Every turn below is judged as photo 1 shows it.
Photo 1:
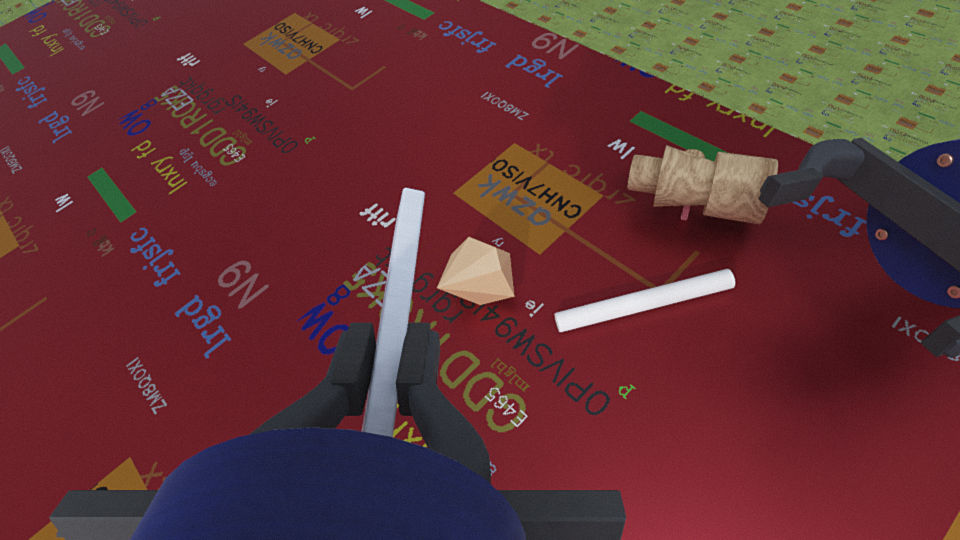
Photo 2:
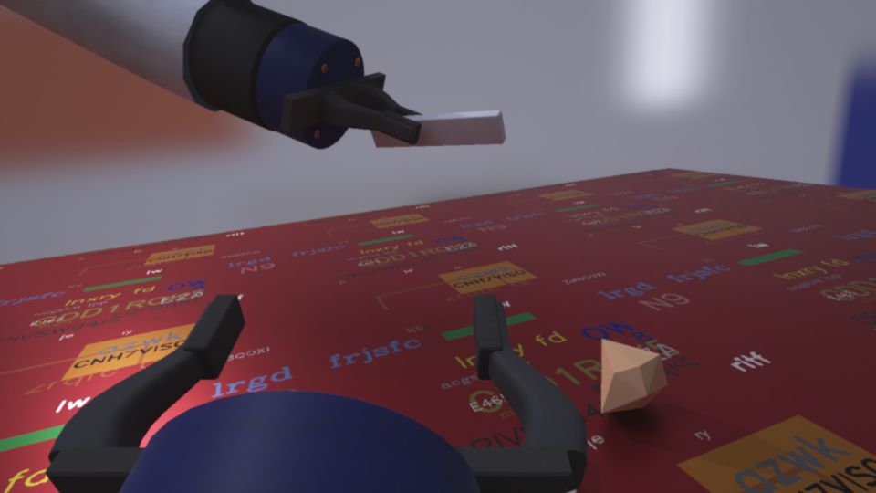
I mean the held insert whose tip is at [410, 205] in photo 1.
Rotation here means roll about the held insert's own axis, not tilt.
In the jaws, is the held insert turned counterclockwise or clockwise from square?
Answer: Clockwise

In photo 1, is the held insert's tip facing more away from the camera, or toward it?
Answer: Away

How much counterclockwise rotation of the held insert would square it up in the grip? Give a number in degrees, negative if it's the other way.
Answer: 16
